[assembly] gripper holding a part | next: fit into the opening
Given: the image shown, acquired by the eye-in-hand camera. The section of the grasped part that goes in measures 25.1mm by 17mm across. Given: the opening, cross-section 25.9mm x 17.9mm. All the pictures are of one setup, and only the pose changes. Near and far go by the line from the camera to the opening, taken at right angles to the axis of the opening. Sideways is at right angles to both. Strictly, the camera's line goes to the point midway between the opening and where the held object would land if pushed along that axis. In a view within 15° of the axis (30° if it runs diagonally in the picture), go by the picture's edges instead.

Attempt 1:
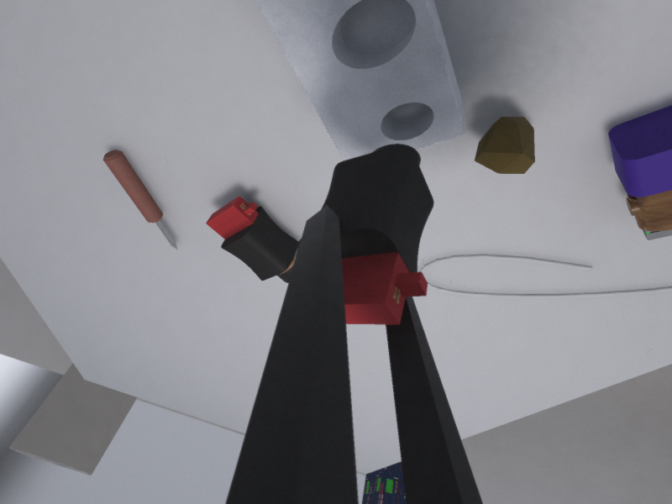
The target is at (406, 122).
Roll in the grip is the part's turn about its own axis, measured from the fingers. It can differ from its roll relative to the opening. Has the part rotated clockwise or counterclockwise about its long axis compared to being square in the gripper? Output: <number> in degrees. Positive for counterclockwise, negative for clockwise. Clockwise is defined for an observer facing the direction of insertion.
-13
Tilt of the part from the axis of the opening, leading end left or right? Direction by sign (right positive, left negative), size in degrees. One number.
4
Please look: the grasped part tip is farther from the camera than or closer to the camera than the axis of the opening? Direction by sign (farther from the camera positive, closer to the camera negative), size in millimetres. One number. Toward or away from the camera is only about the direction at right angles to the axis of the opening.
2.8
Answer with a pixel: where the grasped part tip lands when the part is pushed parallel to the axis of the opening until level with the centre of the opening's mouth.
(399, 126)
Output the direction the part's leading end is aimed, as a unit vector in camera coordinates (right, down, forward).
[0.30, -0.75, 0.59]

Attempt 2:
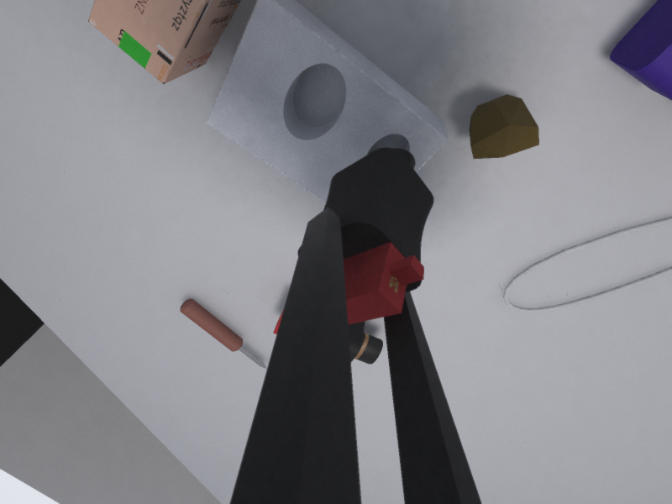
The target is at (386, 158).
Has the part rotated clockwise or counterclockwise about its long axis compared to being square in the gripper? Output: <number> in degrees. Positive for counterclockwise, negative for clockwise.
0
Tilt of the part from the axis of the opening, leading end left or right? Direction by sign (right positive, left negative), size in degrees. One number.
6
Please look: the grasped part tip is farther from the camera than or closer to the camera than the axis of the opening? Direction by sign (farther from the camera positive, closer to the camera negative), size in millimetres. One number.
-2.2
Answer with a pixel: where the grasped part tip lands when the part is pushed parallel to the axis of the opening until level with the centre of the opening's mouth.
(390, 154)
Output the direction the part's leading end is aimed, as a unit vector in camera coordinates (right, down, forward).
[0.27, -0.72, 0.64]

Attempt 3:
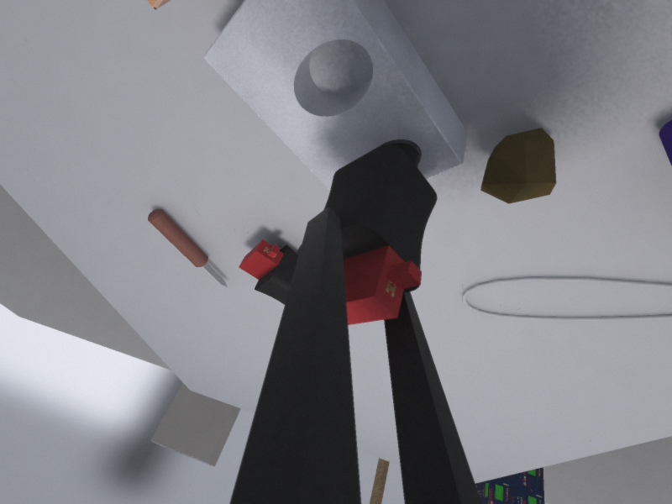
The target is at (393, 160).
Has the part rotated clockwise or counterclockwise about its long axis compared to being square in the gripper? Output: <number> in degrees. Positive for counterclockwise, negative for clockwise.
0
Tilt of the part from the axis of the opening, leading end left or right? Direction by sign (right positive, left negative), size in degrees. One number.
0
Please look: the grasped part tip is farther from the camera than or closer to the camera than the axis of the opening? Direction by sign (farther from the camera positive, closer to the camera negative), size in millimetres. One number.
0.0
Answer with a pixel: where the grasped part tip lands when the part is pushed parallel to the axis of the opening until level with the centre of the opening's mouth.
(393, 160)
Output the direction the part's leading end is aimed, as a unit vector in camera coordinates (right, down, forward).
[0.30, -0.75, 0.59]

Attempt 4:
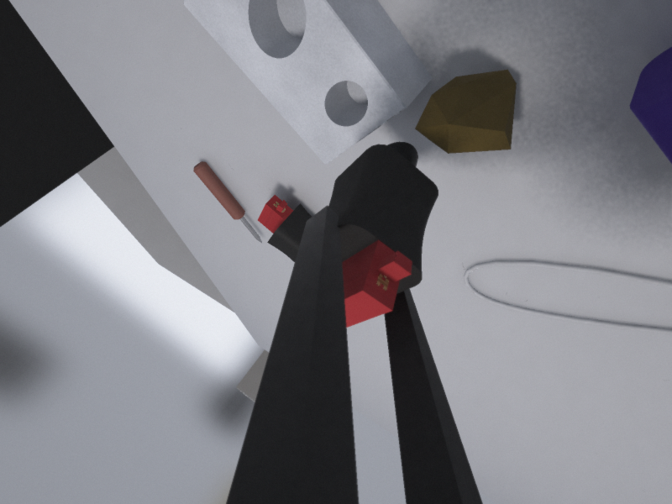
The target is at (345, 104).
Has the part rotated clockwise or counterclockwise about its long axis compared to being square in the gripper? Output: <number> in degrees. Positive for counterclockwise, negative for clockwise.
12
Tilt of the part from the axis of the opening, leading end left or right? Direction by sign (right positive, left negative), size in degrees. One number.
-11
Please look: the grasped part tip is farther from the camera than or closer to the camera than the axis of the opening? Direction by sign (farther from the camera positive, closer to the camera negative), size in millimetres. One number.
0.4
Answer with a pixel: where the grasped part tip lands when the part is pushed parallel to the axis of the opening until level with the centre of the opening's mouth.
(397, 157)
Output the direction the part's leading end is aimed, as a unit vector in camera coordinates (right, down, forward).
[0.30, -0.75, 0.59]

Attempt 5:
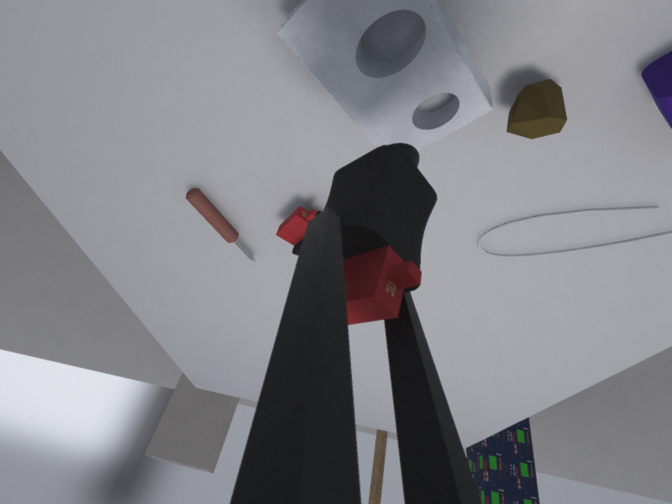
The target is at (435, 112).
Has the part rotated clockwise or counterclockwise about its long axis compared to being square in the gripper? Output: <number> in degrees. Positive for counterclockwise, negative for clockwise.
0
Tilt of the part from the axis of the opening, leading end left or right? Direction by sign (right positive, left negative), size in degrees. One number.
6
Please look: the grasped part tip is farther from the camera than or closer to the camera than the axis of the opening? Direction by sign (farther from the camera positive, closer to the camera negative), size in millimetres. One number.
-7.3
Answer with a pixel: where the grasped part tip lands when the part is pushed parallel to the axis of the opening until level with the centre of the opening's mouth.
(402, 98)
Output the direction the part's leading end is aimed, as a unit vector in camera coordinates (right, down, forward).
[0.30, -0.75, 0.59]
